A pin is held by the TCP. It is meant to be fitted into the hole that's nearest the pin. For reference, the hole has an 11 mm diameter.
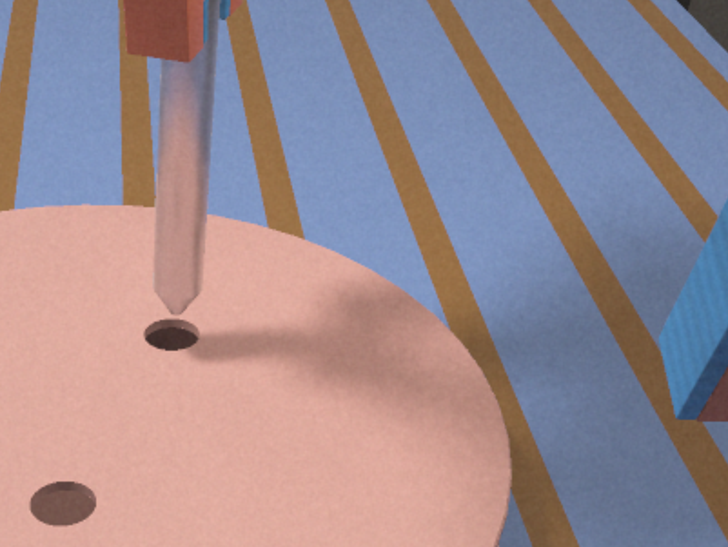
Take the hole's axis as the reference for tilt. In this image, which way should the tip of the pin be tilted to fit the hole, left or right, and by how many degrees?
Right, 2 degrees

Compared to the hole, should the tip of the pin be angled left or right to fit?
Right.

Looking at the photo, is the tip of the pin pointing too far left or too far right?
It's pointing too far left.

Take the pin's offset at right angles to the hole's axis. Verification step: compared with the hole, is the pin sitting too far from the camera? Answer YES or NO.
NO

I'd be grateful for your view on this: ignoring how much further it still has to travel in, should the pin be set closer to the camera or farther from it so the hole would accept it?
farther

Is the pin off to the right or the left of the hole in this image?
The right

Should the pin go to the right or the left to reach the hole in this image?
The left
